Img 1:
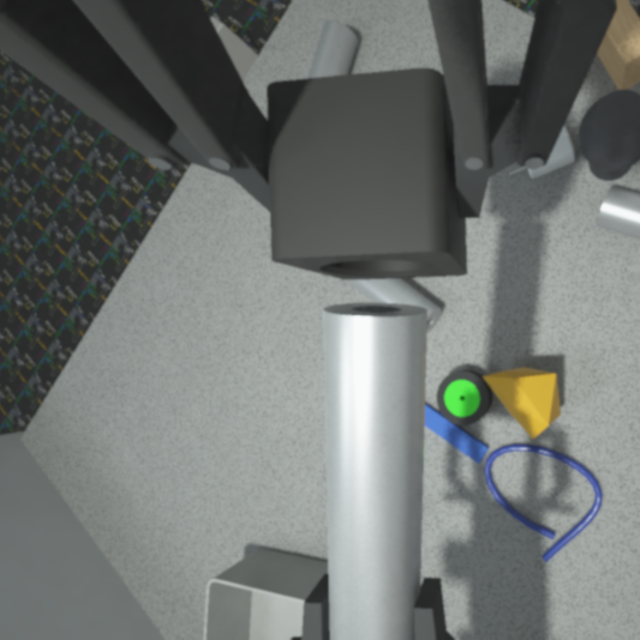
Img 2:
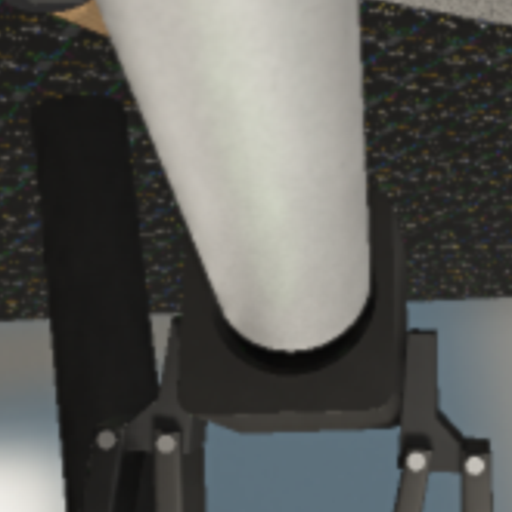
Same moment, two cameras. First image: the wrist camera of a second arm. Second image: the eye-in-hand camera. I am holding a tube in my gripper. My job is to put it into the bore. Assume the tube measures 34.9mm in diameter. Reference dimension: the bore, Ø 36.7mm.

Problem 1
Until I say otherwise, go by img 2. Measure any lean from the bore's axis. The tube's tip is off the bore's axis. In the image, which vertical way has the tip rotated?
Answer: Down

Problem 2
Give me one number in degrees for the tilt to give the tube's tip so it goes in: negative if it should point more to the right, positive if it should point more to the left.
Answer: -5°

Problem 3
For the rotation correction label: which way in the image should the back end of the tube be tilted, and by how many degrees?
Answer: Left, 5°

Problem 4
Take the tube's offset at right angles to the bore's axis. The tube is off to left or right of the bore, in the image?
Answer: Right
